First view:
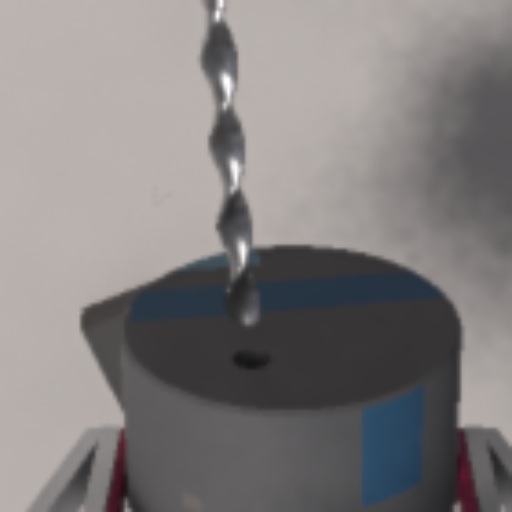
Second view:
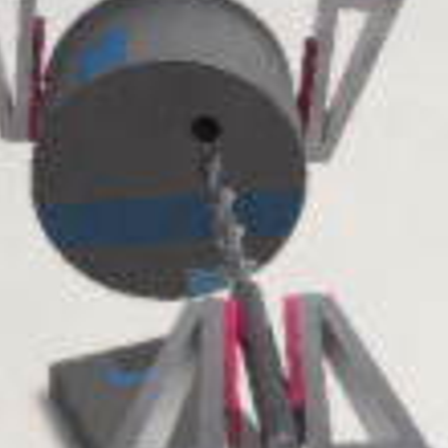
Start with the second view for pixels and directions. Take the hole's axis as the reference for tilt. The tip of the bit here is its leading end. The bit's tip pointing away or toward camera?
away

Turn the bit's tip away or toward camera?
toward

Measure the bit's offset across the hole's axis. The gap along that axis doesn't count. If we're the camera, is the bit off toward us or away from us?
away from us

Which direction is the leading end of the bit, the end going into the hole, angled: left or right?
left
